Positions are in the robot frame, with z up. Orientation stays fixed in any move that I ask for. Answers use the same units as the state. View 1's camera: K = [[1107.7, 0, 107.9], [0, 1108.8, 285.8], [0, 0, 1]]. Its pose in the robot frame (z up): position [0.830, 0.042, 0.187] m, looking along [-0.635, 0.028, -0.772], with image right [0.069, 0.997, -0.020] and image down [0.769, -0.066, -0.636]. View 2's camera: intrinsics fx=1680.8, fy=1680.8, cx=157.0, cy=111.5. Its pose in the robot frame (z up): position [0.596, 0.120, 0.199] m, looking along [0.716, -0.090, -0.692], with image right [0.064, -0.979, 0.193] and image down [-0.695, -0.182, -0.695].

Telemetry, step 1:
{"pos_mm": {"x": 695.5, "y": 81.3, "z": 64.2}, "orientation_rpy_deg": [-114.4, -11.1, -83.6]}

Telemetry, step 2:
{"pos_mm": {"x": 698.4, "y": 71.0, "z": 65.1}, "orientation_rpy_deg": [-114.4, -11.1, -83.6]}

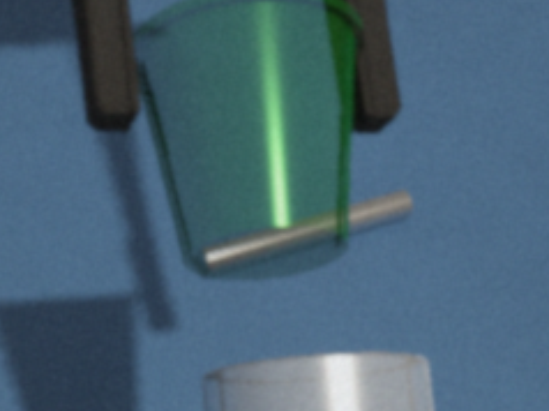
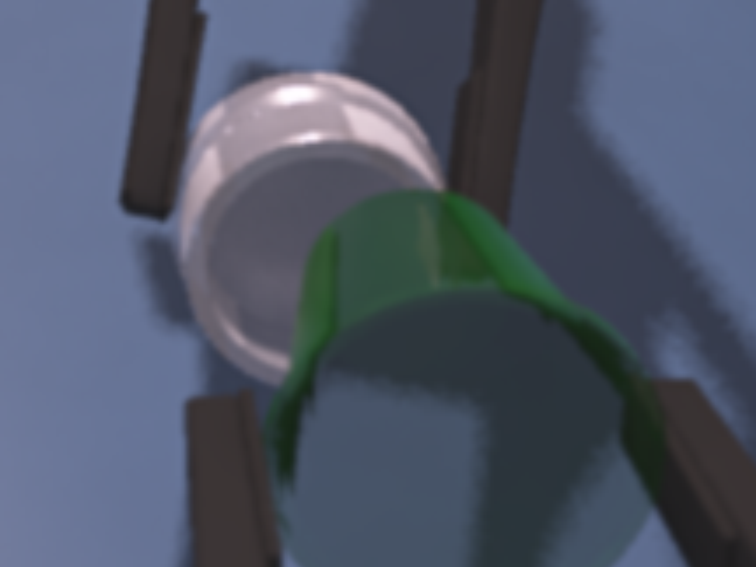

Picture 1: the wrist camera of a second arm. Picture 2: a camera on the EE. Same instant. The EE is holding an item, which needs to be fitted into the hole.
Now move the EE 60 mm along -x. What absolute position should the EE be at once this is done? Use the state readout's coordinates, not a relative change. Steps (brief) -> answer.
Now at {"x": 698.4, "y": 71.0, "z": 65.1}
Move by {"x": -60.0, "y": 0.0, "z": 0.0}
x: 698.4 - 60.0 = 638.4
y: 71.0 + 0.0 = 71.0
z: 65.1 + 0.0 = 65.1
So: {"x": 638.4, "y": 71.0, "z": 65.1}

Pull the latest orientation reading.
[-114.4, -11.1, -83.6]

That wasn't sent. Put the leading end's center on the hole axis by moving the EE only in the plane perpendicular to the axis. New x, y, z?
{"x": 695.7, "y": 77.8, "z": 59.9}
